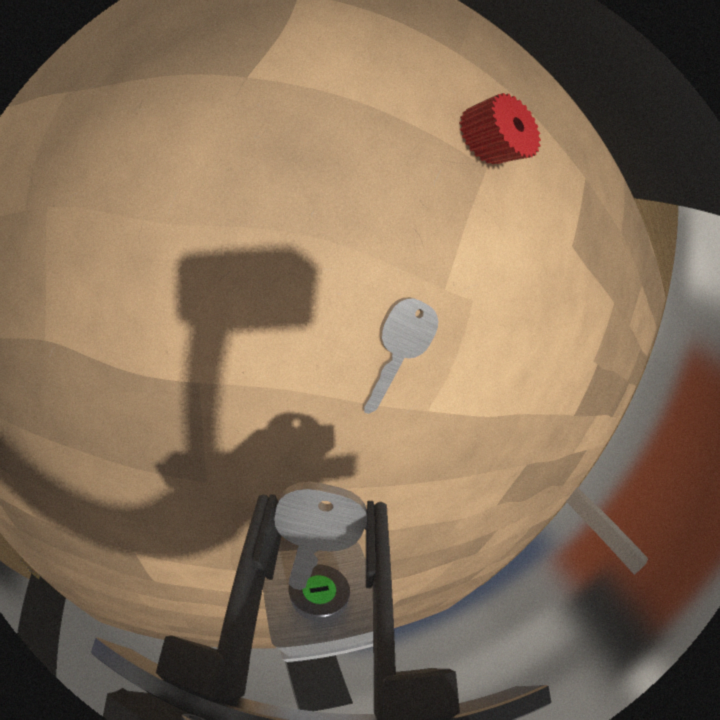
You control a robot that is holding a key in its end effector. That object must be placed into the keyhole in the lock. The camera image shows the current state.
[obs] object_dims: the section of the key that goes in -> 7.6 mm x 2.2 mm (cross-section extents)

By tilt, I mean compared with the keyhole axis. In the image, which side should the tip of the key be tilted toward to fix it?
Right
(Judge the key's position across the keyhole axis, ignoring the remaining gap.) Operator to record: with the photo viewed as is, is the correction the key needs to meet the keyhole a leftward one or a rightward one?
Rightward
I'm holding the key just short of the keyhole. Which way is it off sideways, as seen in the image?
Left.
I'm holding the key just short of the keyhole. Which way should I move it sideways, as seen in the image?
Right.
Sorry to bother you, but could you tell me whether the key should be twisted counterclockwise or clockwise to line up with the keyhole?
Counterclockwise
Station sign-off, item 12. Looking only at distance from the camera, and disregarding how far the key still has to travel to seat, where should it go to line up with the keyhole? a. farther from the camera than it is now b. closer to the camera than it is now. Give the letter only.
a
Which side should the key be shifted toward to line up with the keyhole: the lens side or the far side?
the far side
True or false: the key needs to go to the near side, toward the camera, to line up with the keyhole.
False
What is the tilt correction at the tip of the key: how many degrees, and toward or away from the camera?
7.8° away from the camera
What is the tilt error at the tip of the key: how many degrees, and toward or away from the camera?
7.8° toward the camera
